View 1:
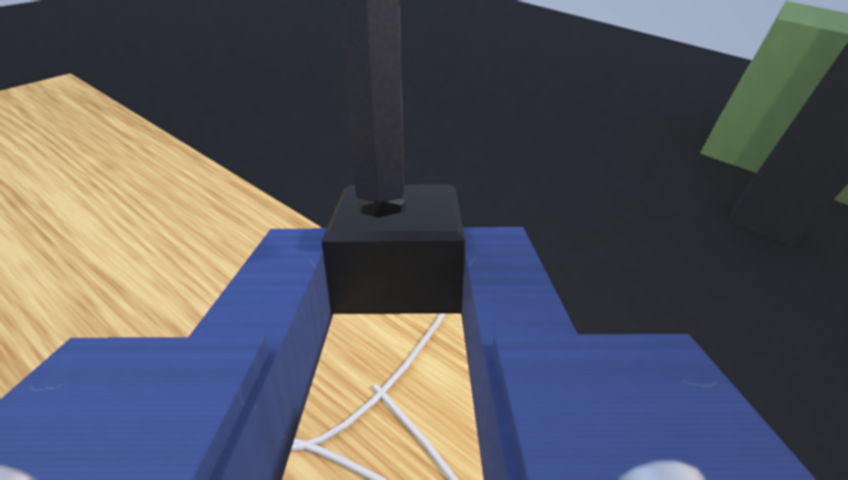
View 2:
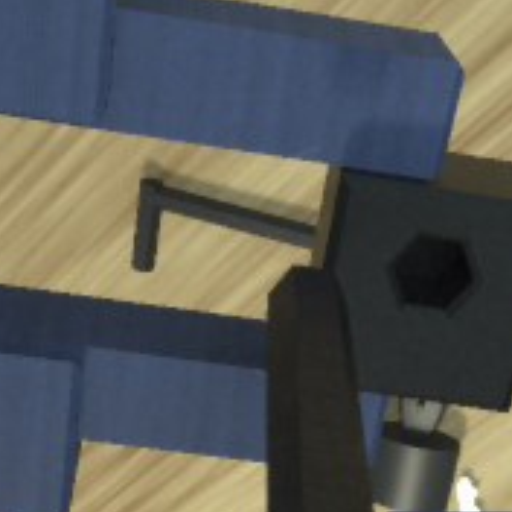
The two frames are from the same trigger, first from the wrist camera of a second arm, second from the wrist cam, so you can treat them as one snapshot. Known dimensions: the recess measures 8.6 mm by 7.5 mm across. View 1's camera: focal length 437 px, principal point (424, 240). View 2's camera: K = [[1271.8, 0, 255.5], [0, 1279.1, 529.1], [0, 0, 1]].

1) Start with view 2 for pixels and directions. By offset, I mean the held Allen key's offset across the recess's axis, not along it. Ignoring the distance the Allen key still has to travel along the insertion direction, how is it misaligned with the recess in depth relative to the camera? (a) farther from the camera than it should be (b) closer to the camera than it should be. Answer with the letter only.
b
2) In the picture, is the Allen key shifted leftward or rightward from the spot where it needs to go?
It's shifted leftward.
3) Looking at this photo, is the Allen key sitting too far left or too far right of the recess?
It's sitting too far left.
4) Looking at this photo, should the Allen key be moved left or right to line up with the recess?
It should be moved right.
